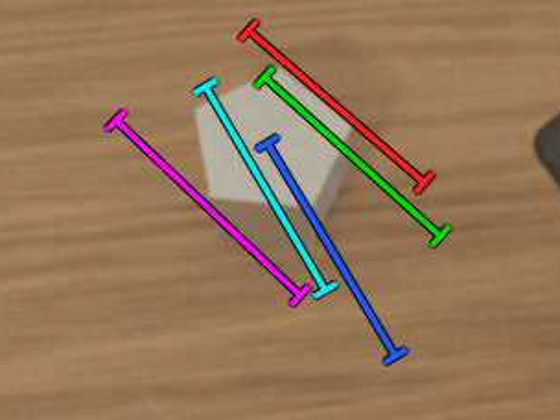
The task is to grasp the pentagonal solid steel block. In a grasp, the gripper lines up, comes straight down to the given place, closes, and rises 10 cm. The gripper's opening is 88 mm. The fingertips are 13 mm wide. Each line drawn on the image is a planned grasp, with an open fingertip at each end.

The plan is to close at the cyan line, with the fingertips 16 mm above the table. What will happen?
It's held firmly, and lifts cleanly.
